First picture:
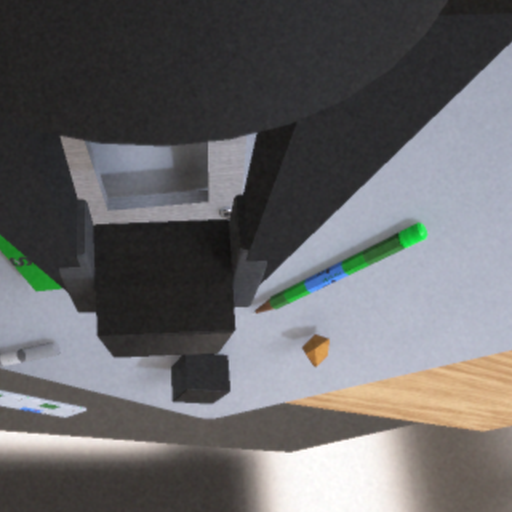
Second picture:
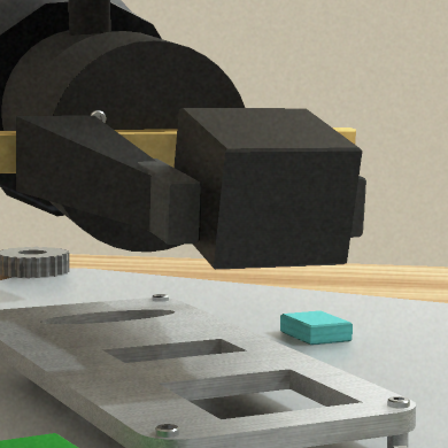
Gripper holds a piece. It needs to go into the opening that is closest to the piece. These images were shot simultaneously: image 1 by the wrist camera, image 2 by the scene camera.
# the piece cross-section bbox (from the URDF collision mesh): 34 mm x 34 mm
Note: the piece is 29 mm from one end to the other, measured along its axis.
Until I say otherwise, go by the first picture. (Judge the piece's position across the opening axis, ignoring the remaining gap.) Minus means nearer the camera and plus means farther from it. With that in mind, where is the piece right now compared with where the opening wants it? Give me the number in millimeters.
-9.0 mm
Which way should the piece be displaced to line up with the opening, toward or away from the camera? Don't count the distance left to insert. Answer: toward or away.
away
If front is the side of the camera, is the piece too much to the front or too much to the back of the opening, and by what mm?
Too much to the front, 9.0 mm.
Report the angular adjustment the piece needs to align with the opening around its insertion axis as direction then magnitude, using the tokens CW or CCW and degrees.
CCW 5.2
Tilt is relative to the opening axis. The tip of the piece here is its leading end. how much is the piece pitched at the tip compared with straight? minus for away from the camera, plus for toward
+12.9°
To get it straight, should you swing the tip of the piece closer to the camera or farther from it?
farther
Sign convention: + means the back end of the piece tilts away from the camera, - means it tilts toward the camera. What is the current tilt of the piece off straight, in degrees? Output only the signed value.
+12.9
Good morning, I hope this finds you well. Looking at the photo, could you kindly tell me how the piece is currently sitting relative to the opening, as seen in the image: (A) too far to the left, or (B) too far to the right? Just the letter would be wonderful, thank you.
B
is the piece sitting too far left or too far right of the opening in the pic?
too far right
